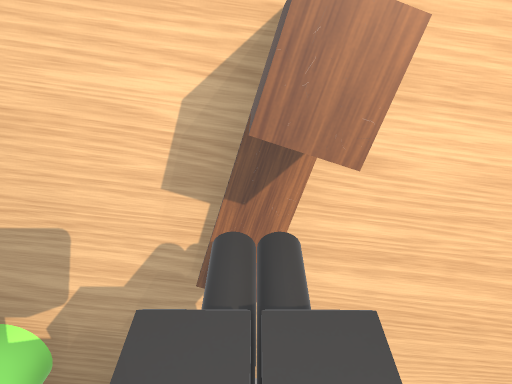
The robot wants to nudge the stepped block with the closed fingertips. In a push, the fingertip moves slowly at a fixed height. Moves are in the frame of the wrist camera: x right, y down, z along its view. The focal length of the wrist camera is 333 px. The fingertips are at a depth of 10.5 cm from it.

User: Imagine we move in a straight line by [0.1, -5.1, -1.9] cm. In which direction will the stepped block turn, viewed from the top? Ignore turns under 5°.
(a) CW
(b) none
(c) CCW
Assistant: a
